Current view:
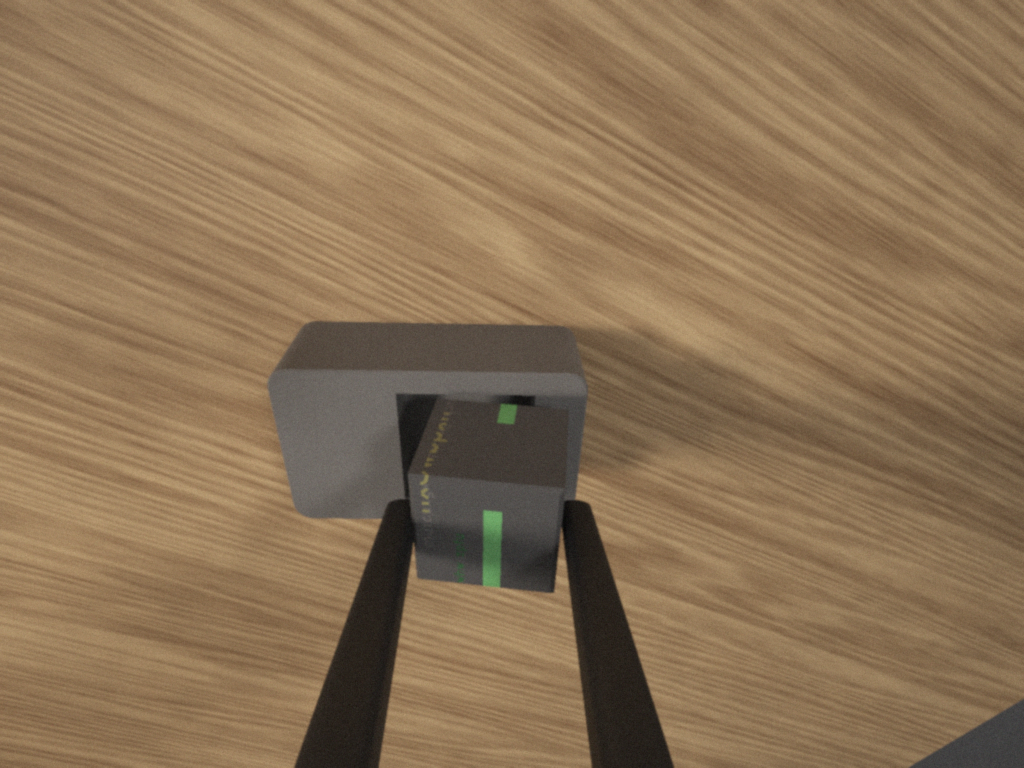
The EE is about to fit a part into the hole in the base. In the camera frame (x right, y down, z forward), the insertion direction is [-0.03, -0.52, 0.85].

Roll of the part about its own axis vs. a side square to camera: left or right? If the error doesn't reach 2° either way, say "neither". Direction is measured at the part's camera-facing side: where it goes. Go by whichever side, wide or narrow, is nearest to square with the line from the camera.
Left

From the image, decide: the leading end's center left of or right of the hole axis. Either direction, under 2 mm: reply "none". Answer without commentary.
Right

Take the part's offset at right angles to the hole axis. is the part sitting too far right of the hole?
yes

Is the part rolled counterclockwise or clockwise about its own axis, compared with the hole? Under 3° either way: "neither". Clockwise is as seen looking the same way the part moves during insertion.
neither

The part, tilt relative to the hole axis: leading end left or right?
Right

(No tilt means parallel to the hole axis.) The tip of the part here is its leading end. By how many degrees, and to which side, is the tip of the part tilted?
8° to the right

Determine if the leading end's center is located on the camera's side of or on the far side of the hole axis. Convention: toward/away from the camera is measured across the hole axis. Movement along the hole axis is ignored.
Camera's side

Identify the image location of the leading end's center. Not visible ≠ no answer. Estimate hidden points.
[501, 453]

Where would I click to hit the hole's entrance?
[466, 449]

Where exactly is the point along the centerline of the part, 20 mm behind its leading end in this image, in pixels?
[488, 520]

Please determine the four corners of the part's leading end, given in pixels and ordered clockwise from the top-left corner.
[442, 399], [564, 410], [555, 501], [446, 490]

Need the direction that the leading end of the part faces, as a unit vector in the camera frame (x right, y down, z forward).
[0.10, -0.52, 0.84]

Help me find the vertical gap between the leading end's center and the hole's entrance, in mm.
3.1 mm

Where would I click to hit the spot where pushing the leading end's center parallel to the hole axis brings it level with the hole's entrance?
[501, 444]
